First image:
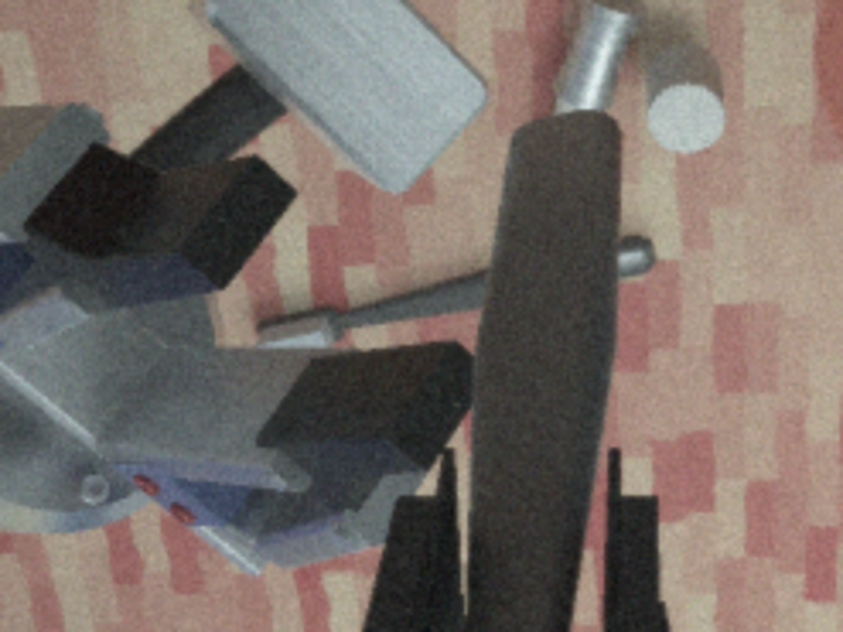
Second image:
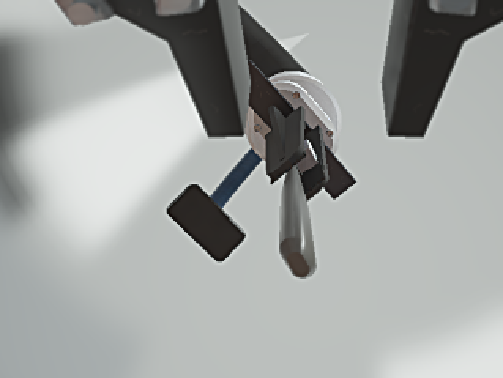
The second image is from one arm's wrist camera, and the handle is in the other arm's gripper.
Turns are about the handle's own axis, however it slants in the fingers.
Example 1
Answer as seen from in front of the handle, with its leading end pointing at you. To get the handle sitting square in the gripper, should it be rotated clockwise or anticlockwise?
anticlockwise
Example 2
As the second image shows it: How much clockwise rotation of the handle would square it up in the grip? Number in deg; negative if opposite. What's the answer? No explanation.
-13
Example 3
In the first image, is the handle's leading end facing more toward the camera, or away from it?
away
